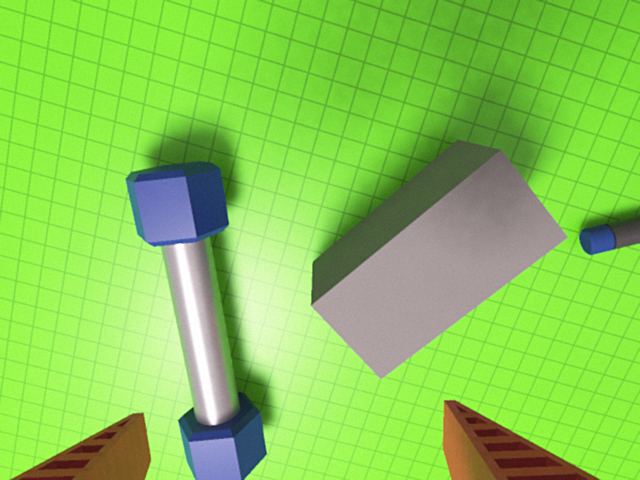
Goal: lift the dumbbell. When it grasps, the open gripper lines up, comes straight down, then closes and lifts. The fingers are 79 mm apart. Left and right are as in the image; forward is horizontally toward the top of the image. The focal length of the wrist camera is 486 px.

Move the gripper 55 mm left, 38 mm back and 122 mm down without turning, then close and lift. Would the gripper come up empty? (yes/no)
no

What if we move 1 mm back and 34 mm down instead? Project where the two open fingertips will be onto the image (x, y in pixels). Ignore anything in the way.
(182, 372) and (417, 362)

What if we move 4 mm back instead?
(149, 450) and (441, 438)
